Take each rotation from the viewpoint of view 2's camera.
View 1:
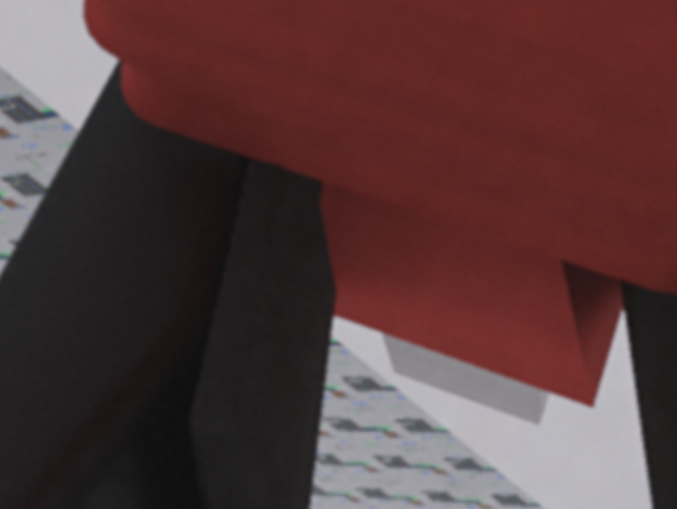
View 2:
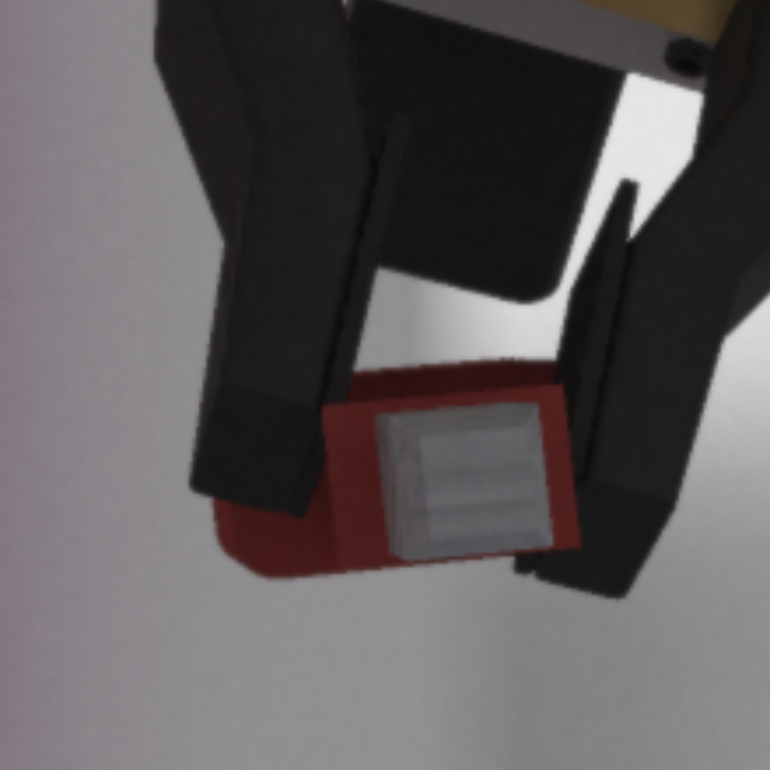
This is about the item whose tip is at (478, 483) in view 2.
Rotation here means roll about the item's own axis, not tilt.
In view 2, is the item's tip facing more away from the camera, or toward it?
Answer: toward
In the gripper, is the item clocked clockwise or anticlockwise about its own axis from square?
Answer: anticlockwise
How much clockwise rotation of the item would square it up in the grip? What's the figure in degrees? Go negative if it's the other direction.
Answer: 20
